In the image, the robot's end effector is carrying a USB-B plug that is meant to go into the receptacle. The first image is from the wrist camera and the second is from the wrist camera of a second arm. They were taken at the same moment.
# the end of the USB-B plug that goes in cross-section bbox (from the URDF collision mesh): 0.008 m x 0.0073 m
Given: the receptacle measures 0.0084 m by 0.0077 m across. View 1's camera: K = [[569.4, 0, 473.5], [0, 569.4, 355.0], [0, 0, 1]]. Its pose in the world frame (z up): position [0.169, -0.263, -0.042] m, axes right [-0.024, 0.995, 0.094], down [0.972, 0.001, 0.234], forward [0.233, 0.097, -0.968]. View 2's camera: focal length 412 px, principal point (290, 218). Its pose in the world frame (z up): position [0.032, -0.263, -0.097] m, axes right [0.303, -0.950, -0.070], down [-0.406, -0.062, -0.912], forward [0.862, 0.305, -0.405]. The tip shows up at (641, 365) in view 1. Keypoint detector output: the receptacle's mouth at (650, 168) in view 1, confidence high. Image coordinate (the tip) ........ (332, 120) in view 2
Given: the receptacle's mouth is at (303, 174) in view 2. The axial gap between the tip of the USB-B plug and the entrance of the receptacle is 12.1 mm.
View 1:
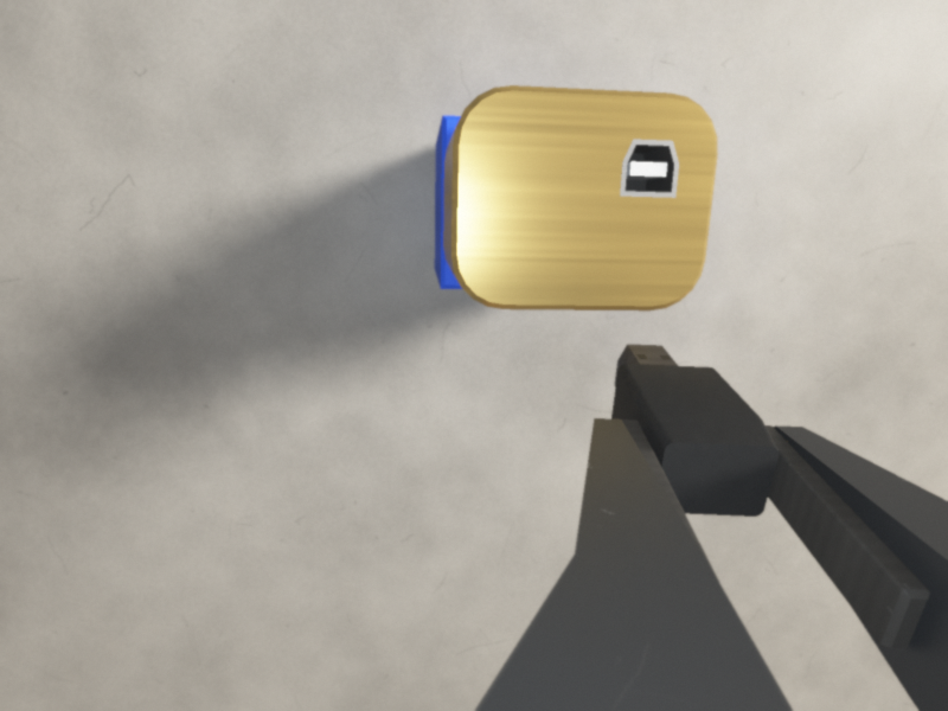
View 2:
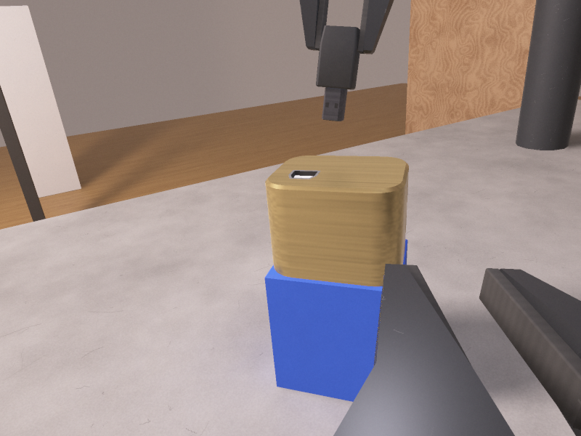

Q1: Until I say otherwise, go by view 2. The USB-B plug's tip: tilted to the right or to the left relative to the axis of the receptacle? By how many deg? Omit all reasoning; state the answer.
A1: left, 9°
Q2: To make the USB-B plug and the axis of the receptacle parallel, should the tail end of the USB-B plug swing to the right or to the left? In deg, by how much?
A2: left, 9°
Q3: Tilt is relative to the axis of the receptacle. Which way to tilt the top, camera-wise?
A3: Toward the camera.
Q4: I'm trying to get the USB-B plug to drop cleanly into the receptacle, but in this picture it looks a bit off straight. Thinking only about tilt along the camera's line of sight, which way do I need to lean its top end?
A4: Toward the camera
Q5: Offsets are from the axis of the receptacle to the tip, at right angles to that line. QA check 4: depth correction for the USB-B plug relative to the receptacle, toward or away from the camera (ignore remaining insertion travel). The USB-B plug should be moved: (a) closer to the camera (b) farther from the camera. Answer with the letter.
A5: a
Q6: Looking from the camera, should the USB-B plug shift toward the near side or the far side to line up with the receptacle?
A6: Near side
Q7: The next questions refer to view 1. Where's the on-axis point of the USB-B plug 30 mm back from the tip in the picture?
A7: (705, 464)
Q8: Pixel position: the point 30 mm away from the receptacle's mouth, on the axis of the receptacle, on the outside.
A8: (748, 148)
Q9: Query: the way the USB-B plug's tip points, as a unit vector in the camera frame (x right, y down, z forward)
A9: [0.03, -0.37, 0.93]
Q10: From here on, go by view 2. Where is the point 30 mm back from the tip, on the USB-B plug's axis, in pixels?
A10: (341, 37)
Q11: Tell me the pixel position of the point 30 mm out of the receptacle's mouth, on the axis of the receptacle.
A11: (297, 82)
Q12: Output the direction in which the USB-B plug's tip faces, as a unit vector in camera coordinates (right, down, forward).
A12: [-0.09, 0.95, 0.31]
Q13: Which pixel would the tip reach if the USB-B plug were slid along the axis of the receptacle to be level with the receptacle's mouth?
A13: (332, 150)
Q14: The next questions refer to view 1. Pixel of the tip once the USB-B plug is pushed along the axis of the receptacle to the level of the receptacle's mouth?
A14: (616, 348)
